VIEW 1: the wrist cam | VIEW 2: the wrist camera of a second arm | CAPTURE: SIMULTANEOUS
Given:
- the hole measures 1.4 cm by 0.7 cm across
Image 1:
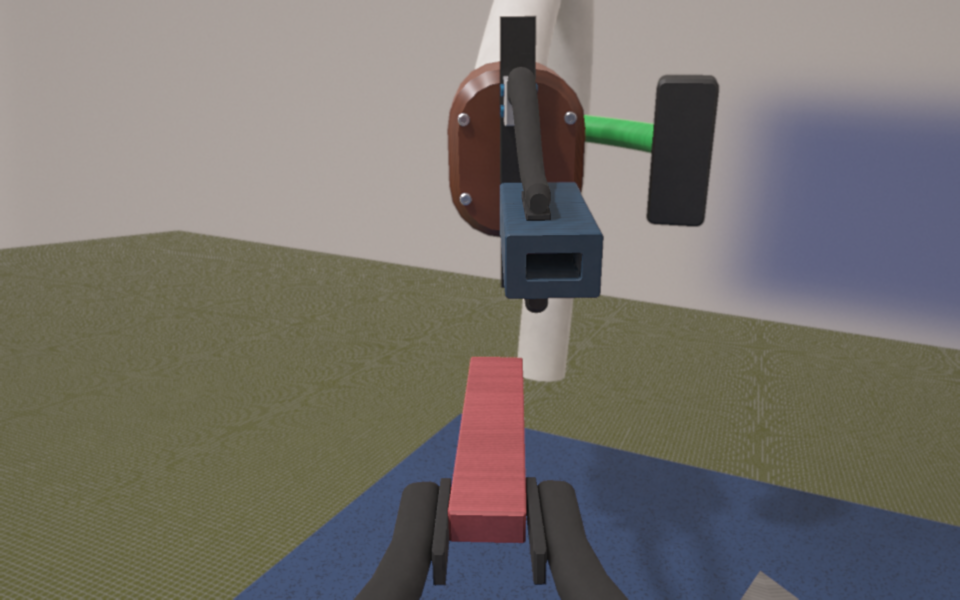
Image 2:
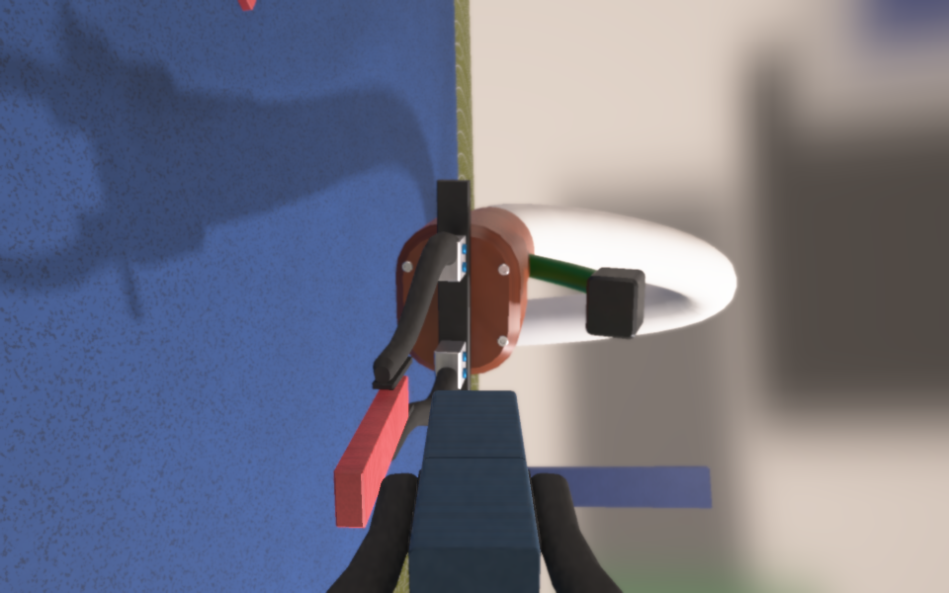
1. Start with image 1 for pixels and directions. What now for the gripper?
Tilt the gripped peg's back end 2 deg right and 3 deg farther from the camera, pivoting on its leading end. Move the gripped peg 17.9 mm right and 25.3 mm closer to the camera. Then slide it straight in.
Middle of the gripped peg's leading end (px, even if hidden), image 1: [496, 367]
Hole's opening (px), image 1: [553, 266]
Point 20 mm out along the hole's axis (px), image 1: [562, 297]
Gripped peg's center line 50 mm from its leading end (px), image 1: [490, 476]
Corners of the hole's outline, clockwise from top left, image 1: [525, 254], [582, 253], [581, 279], [525, 280]
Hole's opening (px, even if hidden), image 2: [474, 443]
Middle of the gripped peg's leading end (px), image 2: [349, 500]
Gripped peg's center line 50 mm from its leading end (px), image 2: [388, 415]
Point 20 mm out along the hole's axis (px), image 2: [474, 405]
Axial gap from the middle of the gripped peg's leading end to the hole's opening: 1.8 mm
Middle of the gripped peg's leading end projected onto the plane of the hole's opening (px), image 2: [347, 504]
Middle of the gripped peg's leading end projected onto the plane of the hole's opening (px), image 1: [496, 364]
